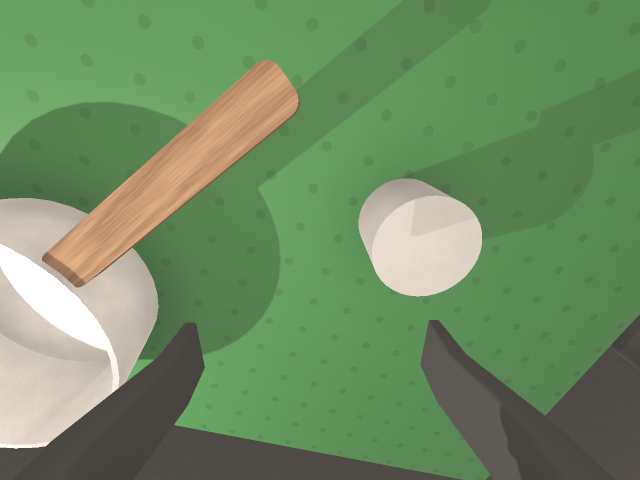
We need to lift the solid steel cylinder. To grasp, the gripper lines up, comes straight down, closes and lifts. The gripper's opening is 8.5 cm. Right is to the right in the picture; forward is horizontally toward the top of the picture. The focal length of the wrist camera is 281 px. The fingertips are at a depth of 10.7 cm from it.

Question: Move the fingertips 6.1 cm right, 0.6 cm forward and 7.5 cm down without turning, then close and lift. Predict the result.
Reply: It's held firmly, and lifts cleanly.

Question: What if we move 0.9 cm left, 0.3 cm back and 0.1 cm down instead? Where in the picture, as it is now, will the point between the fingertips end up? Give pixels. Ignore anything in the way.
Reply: [289, 349]

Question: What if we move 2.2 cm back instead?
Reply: [313, 387]

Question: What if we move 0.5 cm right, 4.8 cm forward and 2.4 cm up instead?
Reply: [331, 258]

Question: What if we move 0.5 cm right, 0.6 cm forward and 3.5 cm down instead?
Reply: [322, 282]

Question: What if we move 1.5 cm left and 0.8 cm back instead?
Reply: [276, 360]

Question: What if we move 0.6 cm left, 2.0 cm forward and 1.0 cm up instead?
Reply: [295, 320]

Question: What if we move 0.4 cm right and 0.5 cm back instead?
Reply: [324, 356]
